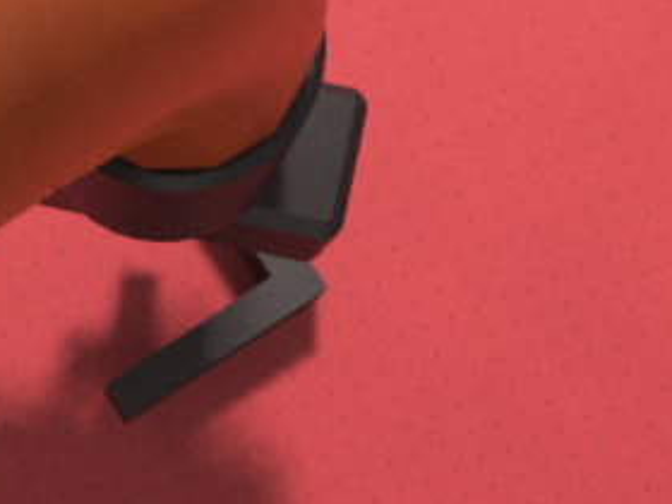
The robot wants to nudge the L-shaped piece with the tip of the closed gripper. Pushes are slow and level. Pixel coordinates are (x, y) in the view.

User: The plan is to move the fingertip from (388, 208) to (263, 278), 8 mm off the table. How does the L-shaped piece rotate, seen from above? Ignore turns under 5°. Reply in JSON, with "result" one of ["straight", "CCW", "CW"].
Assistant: {"result": "straight"}
